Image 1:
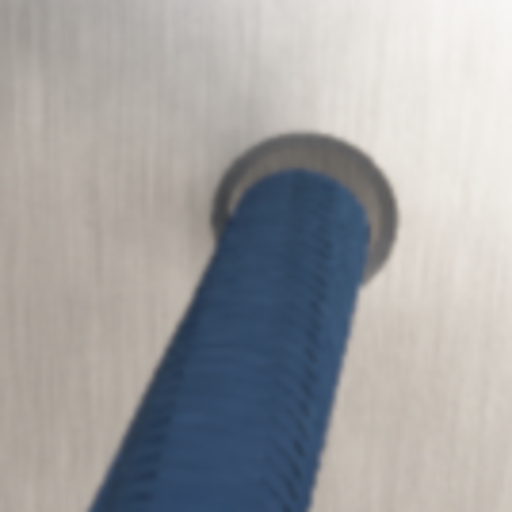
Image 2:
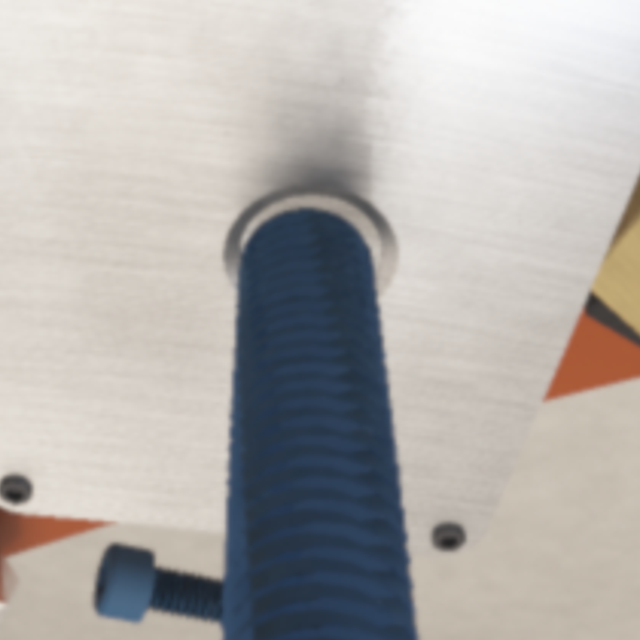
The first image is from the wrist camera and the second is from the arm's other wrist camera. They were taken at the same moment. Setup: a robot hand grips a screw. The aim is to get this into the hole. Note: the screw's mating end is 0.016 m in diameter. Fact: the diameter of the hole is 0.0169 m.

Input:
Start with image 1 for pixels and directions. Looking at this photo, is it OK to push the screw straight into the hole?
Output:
No. Tilt the screw's rear end 7.0 degrees right, pivoting on its leading end. Shift the screw 0.5 mm right and 0.7 mm toward the camera. Then push it straight in.
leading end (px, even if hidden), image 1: (300, 233)
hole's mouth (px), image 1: (304, 221)
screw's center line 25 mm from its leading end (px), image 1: (268, 324)
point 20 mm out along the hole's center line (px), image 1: (305, 291)
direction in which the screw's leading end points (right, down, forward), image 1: [0.17, -0.50, 0.85]
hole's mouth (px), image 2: (311, 257)
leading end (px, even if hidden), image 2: (305, 263)
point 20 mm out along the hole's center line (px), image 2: (311, 363)
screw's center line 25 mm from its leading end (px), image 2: (310, 379)
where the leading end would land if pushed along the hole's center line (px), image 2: (305, 253)
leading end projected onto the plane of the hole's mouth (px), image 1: (300, 226)
